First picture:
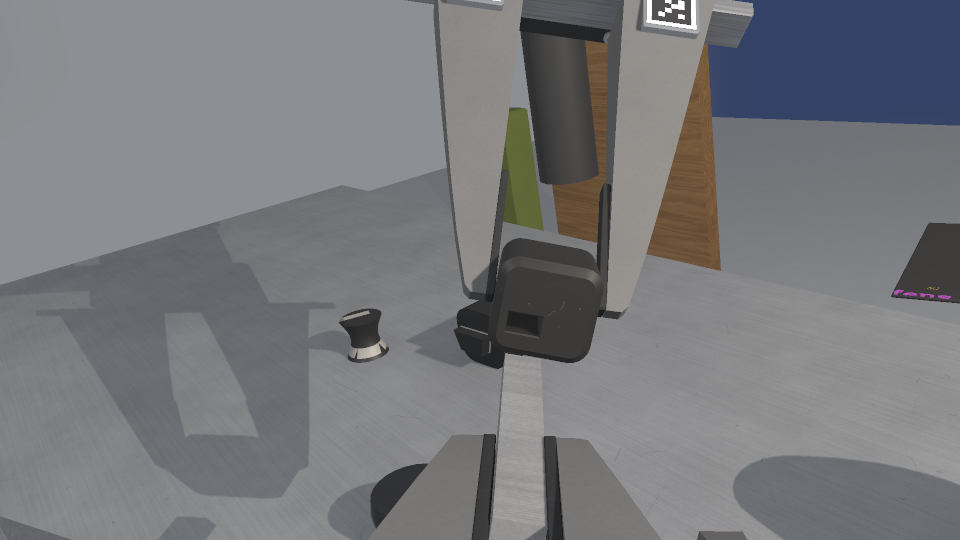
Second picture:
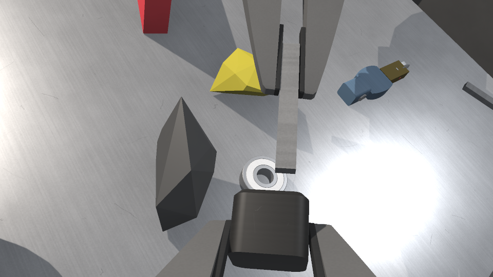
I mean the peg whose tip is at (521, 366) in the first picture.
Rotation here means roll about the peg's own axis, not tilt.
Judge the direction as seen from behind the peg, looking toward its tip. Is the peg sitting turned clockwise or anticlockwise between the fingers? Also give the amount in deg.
7.7 degrees clockwise

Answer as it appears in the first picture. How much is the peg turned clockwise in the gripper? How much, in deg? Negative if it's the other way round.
7.7
